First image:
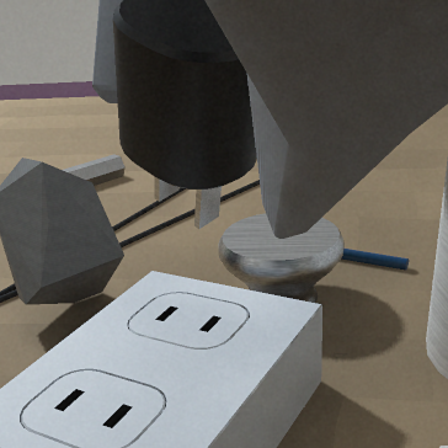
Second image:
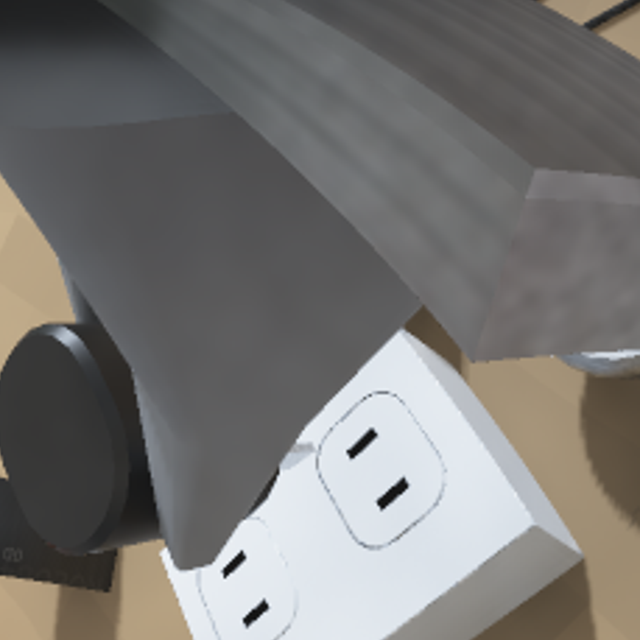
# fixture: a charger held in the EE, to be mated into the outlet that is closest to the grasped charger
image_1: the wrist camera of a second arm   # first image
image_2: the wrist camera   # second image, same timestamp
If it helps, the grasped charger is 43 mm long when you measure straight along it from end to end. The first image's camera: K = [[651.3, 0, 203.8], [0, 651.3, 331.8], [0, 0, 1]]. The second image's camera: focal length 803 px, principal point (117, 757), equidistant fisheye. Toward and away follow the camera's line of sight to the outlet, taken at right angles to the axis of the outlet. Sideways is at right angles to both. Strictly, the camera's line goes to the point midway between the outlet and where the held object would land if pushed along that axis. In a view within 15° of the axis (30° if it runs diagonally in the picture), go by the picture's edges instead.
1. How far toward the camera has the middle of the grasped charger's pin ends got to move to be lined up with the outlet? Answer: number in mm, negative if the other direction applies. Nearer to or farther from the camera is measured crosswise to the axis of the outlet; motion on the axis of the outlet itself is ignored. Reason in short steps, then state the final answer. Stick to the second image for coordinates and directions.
The second image: tip at (284, 420), outlet at (377, 468)
The first image: tip at (186, 208), outlet at (188, 318)
Let g be the gap along the axis, d the offset away from the second image's camera, and s the offset downward in the second image
s ≈ -0.6 mm
In the second image it looks 15.9 mm out along the axis: 0.62 g + 0.78 d = 15.9
In the first image it looks 24.7 mm out along the axis: 0.86 g + 0.06 d - 0.51 s = 24.7
Solving: g = 28.5 mm, d = -2.3 mm
=> -2.3
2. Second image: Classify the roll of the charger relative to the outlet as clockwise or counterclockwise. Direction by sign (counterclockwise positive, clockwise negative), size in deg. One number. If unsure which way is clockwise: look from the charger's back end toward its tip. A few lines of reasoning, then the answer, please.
Across its tip, its midline runs from (264, 382) to (304, 460)
Matched to the outlet, that would run from (258, 389) to (311, 453)
So it's rolled about 14° clockwise
=> -14
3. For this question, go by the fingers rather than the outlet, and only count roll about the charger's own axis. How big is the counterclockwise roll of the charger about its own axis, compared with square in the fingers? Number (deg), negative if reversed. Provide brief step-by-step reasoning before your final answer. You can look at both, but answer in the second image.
Across its tip, its midline runs from (264, 382) to (304, 460)
Square in the fingers, that would run from (257, 390) to (311, 452)
So it's rolled about 16° clockwise
=> -16
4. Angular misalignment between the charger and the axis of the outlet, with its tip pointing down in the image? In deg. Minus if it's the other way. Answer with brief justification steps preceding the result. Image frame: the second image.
Tip at (284, 420)
30 mm back along its center line: (133, 431)
If it were straight, that would be at (131, 357)
The difference has a component of 68.0 px down in the image
At about 7.49 px/mm, that's 68.0 / 7.49 = 9.1 mm
Its back end leans asin(9.1 / 30) = 18° that way, so its tip points up in the image
=> -18
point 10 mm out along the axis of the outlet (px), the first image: (184, 283)
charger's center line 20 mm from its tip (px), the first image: (189, 131)
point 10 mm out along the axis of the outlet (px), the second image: (344, 452)
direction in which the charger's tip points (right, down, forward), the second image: [0.78, -0.32, 0.53]
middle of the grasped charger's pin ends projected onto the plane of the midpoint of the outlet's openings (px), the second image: (387, 469)
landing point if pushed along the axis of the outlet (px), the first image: (197, 316)
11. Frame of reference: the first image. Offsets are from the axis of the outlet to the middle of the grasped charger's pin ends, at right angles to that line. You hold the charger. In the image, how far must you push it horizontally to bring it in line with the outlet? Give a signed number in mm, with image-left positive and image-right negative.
+2.3 mm
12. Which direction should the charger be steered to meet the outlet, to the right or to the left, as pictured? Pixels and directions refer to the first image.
It should be steered to the left.
